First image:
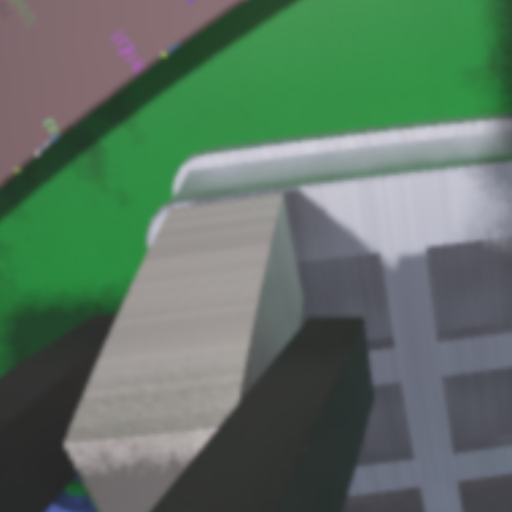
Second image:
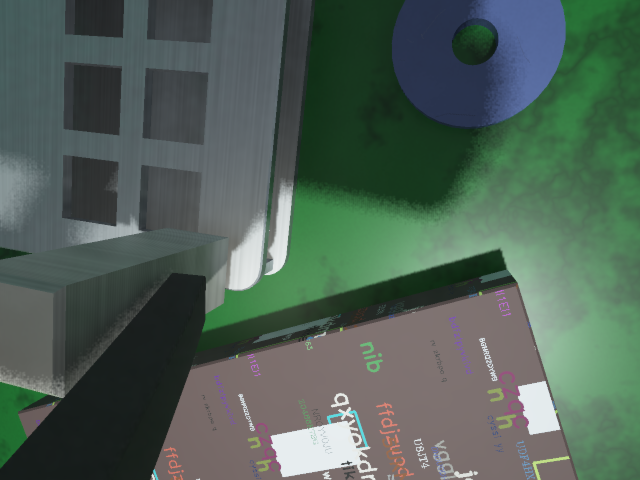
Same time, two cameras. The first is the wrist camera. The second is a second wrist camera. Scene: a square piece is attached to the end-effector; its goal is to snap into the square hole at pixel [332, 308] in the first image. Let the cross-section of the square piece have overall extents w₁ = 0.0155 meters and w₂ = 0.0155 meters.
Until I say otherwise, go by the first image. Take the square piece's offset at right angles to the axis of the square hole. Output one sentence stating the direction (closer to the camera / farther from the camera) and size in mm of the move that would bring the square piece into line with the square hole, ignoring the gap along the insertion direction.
Move it 8.7 mm farther from the camera.
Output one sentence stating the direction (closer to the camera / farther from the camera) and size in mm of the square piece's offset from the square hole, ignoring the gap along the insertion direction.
The square piece is 8.7 mm closer to the camera.
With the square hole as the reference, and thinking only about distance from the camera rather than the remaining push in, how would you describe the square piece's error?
Closer to the camera than the target
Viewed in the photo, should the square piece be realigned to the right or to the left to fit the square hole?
Right
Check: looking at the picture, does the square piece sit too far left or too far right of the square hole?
Too far left
